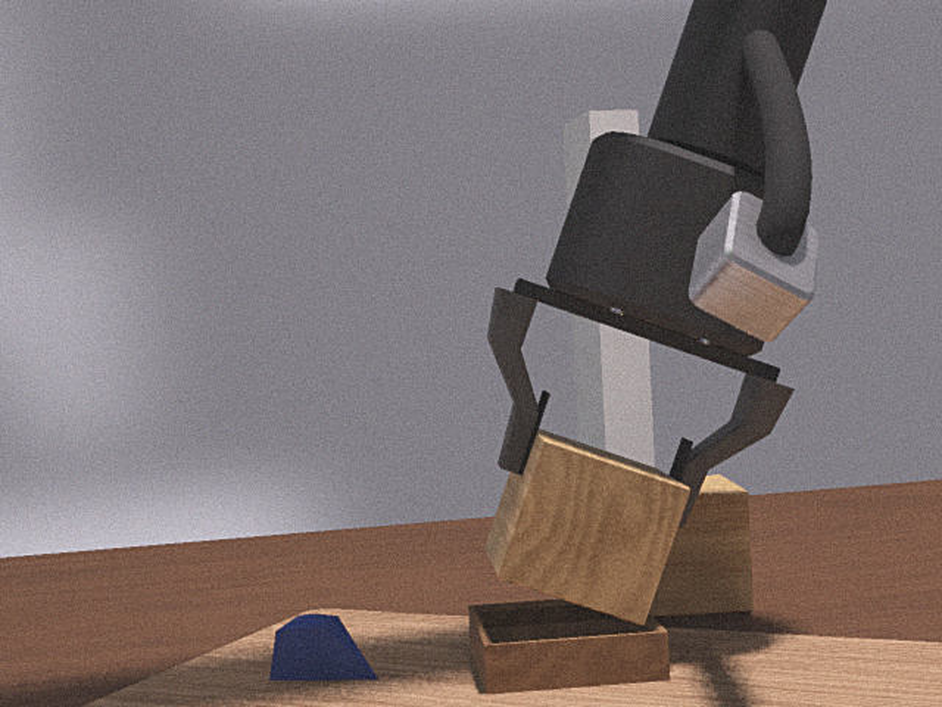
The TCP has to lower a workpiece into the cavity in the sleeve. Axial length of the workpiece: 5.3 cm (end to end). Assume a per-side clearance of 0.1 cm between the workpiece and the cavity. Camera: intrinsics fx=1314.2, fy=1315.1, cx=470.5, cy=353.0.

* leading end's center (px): (559, 585)
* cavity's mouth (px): (562, 617)
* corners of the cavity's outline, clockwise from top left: (478, 606), (621, 596), (654, 630), (494, 642)
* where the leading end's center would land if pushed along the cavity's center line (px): (561, 616)
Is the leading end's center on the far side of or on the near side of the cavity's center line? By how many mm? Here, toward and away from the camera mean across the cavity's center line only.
Can't tell exactly from this view: somewhere between 4.0 mm to the near side and 6.0 mm to the far side. I'd look again from closer, or from another side.
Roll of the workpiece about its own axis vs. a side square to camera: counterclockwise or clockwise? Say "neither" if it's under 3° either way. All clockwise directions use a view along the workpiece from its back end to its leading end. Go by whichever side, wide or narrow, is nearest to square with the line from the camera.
counterclockwise
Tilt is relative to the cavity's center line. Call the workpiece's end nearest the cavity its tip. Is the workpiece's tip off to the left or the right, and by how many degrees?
The left, 21.7°
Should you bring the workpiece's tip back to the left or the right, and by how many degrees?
The right, 21.7°
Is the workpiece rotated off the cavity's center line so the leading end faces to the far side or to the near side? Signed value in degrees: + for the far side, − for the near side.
-1.9
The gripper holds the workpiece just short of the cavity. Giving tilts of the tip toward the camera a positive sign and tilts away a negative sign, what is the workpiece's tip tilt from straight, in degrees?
+1.9°
